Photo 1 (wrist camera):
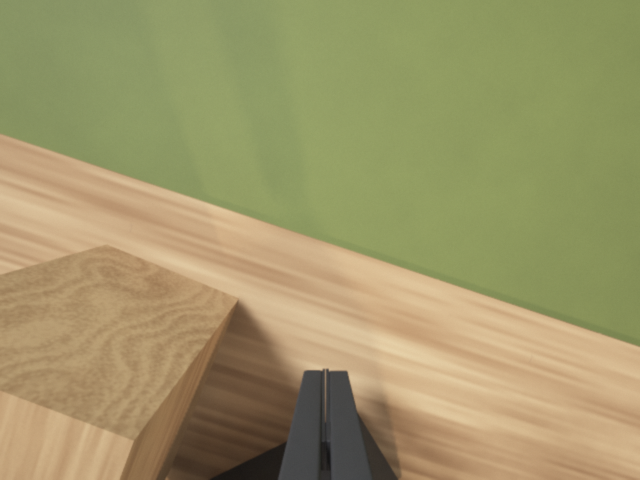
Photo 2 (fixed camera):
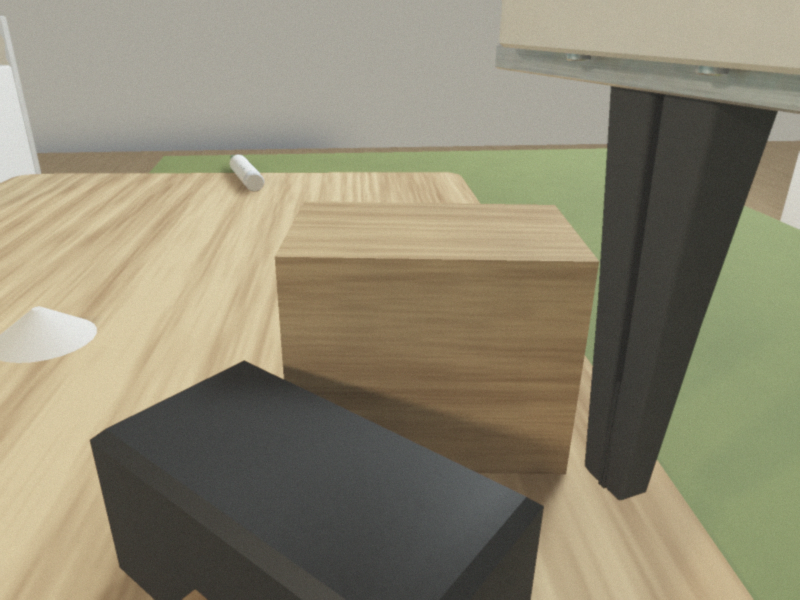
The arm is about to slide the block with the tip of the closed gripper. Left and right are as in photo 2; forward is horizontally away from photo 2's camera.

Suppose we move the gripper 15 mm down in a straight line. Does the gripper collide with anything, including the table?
No
